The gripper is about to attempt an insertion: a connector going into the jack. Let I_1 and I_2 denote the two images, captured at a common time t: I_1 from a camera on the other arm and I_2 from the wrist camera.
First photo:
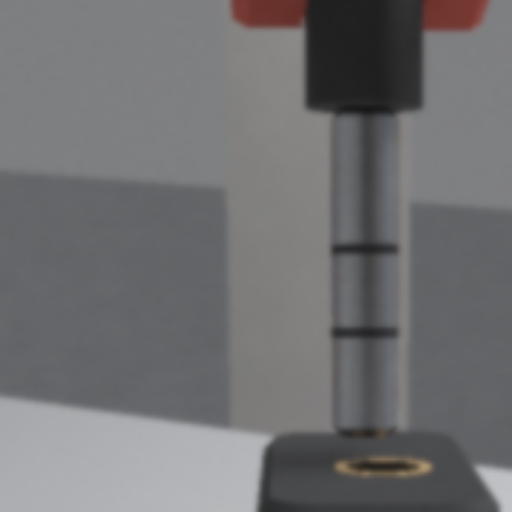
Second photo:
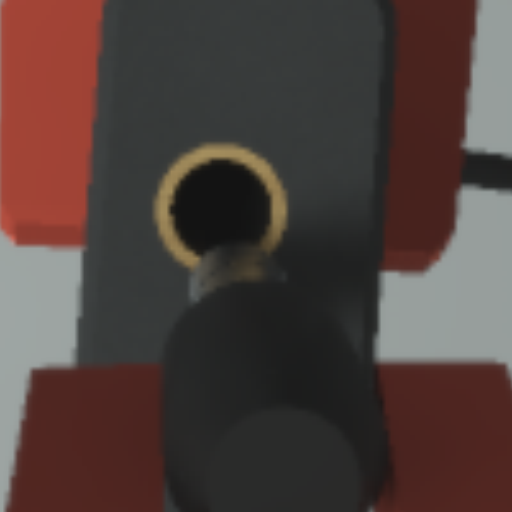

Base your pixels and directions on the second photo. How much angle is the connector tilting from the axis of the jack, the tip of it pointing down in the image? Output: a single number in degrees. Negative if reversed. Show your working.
Tip at [237, 289]
50 mm back along its center line: [278, 462]
If it were straight, that would be at [282, 394]
The difference has a component of 68.3 px down in the image
At about 21.6 px/mm, that's 68.3 / 21.6 = 3.2 mm
Its rear end leans asin(3.2 / 50) = 4° that way, so its tip points up in the image
So: -4
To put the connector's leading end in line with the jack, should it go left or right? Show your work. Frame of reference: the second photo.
Tip at [237, 289], jack at [221, 210]
Gap along the axis ≈ 2.0 mm
Pushed straight in, it lands at [235, 285]
Its miss has a component of 14.6 px right
Scale that way ≈ 15.23 px/mm
Offset = 14.6 / 15.23 = 1.0 mm
So: left
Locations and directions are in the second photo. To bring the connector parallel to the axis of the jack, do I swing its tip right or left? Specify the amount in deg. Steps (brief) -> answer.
Tip at [237, 289]
50 mm back along its center line: [278, 462]
If it were straight, that would be at [282, 394]
The difference has a component of 4.3 px left
At about 21.19 px/mm, that's 4.3 / 21.19 = 0.2 mm
Its rear end leans asin(0.2 / 50) = 0° that way
So: 0 degrees
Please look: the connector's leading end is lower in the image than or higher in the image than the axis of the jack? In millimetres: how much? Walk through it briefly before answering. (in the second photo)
Tip at [237, 289], jack at [221, 210]
Gap along the axis ≈ 2.0 mm
Pushed straight in, it lands at [235, 285]
Its miss has a component of 75.8 px down in the image
Scale that way ≈ 15.43 px/mm
Offset = 75.8 / 15.43 = 4.9 mm
So: 4.9 mm lower
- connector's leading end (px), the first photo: [365, 435]
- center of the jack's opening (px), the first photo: [383, 467]
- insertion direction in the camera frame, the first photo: [0.00, 1.00, 0.06]
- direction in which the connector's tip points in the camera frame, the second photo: [-0.03, 0.03, 1.00]
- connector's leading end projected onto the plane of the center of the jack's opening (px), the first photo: [365, 457]
